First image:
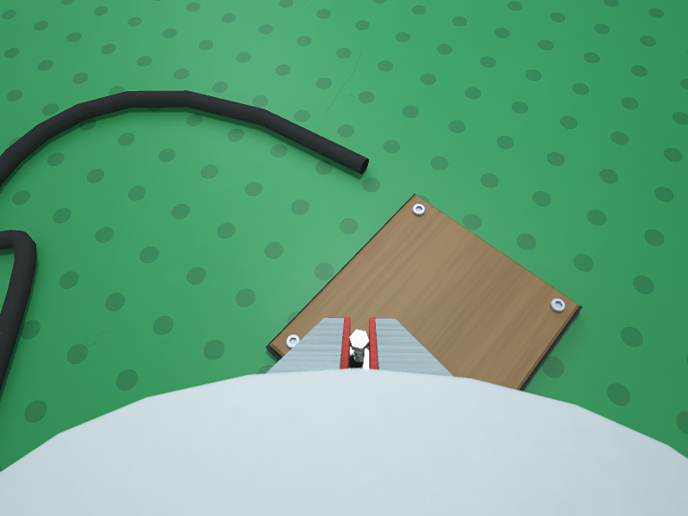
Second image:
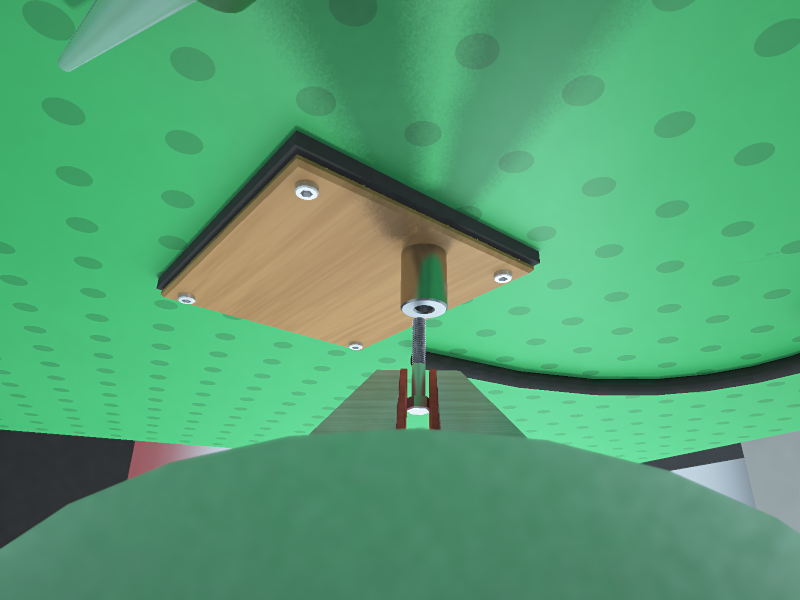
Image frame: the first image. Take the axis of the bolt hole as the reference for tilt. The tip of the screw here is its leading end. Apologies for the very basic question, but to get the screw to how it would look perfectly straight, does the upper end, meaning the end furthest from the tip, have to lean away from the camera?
Yes

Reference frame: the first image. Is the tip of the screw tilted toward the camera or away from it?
away

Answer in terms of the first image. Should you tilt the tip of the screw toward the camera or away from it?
toward

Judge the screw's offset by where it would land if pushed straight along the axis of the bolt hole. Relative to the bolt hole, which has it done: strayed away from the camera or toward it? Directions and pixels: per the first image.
away

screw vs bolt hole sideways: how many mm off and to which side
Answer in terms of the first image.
1.1 mm, right

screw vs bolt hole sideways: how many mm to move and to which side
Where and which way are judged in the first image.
1.1 mm, left

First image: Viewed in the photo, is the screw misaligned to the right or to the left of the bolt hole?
Right
